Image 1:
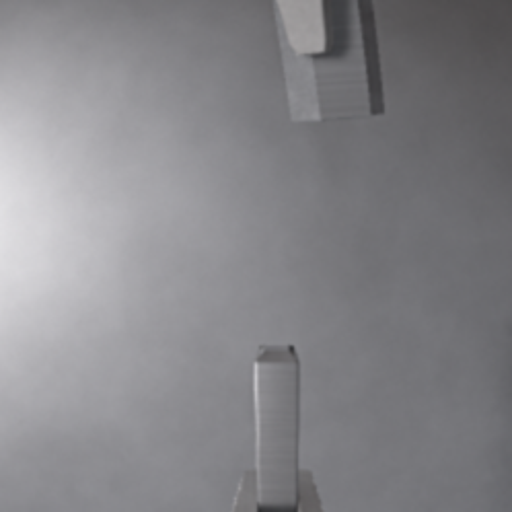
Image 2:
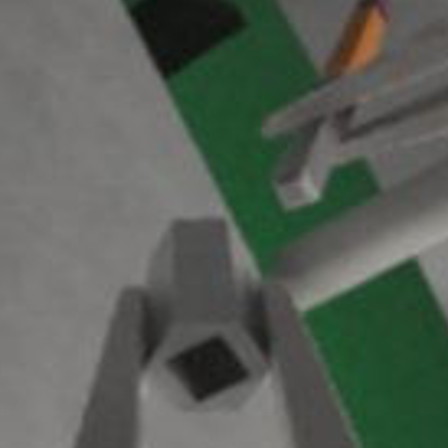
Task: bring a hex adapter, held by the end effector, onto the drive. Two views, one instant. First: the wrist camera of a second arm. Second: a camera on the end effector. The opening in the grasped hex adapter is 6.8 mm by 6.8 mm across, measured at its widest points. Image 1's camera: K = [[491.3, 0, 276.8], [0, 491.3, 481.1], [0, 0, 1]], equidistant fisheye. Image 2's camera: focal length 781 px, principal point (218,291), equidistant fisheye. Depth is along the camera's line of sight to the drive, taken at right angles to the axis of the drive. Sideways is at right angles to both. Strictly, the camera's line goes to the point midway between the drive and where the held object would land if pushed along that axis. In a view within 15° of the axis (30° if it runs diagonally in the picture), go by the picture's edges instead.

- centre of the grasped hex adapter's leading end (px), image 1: (339,117)
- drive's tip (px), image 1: (276,347)
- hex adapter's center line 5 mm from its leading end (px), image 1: (334,84)
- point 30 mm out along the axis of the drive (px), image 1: (274,140)
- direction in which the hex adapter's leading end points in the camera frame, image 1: [0.14, 0.71, 0.69]
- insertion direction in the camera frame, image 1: [0.01, 0.89, 0.45]
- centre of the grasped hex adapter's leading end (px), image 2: (201,257)
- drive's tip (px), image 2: (293,192)
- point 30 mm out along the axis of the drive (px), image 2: (248,293)
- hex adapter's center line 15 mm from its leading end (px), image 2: (205,327)
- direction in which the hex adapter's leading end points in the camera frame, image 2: [-0.05, -0.55, 0.84]
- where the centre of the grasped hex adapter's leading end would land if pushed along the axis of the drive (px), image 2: (263,148)
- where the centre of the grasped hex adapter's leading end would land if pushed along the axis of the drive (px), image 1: (337,346)
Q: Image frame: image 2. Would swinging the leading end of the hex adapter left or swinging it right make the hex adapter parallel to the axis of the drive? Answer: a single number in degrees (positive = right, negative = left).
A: 16.8
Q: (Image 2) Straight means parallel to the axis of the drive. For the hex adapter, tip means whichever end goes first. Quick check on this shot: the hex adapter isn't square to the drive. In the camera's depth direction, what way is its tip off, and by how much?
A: Away from the camera, 9.1°
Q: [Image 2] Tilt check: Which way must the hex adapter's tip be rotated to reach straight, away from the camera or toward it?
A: The tip must be rotated 9.1° toward the camera.
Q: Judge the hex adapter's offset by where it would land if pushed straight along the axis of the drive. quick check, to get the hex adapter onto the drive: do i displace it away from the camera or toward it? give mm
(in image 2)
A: away from the camera, 4.8 mm
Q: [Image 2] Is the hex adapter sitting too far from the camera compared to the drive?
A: No
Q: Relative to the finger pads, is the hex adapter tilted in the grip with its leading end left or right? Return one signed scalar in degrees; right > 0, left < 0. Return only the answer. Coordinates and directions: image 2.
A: 0.0
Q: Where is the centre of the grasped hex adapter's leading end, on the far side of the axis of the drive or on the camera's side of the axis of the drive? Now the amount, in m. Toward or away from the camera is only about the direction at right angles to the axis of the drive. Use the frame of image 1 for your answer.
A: 0.0015 m to the far side
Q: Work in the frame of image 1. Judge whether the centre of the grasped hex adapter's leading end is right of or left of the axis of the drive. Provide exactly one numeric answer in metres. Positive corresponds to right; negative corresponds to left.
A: 0.0088
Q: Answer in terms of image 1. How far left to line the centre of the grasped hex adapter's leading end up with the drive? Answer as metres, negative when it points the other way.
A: 0.0088
